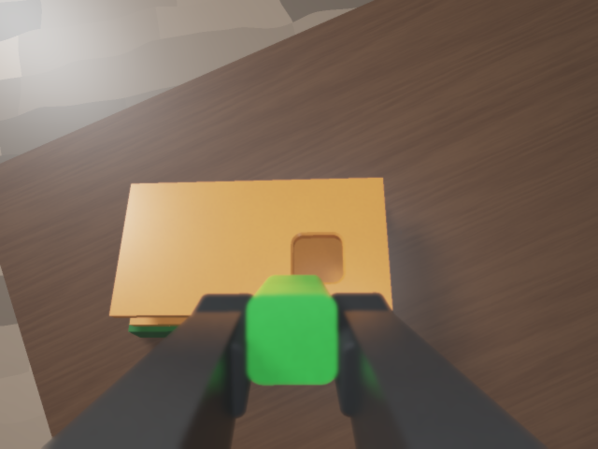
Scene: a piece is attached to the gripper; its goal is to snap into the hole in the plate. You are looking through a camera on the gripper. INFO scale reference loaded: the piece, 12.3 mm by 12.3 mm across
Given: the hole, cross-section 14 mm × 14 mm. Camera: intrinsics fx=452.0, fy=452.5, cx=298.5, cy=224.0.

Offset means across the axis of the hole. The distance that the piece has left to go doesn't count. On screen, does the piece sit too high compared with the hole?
No
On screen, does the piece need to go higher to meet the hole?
Yes
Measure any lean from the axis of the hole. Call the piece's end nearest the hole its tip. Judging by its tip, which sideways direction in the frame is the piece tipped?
Left
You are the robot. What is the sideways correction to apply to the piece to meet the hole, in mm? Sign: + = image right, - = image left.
+4.8 mm
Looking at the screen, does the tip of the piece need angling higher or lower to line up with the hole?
Lower
